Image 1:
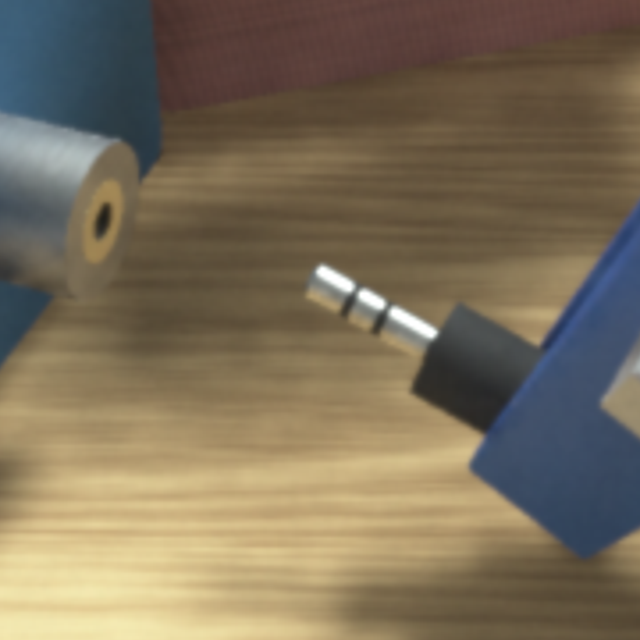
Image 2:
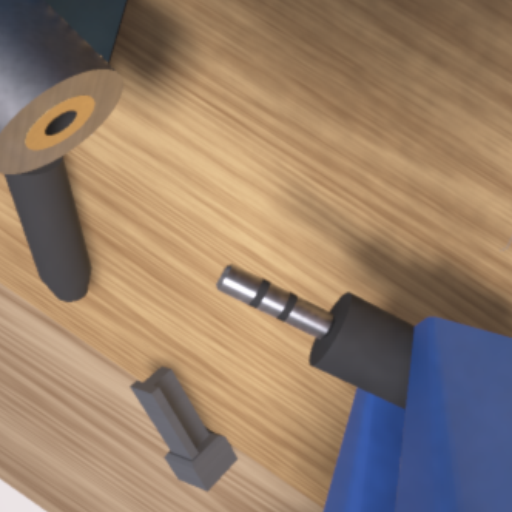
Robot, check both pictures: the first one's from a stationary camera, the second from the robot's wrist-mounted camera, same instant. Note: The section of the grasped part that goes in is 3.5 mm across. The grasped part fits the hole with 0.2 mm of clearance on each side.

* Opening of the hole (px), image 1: (102, 221)
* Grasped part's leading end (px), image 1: (310, 277)
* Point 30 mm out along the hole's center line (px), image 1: (376, 288)
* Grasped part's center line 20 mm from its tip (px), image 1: (488, 377)
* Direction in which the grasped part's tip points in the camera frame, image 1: [-0.87, -0.46, 0.15]
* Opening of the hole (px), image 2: (60, 122)
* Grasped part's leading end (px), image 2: (220, 274)
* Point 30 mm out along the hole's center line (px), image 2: (264, 318)
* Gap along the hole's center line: 23.1 mm
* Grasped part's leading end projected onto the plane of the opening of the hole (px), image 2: (63, 122)
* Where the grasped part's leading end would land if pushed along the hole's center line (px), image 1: (101, 226)

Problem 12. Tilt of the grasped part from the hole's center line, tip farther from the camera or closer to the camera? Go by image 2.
Closer

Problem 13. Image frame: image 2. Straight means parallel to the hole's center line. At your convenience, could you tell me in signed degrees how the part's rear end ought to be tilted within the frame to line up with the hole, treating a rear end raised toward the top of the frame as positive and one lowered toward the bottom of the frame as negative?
-18°

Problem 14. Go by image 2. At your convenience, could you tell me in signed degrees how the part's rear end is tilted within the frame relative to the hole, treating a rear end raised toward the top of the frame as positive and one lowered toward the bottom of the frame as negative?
+18°
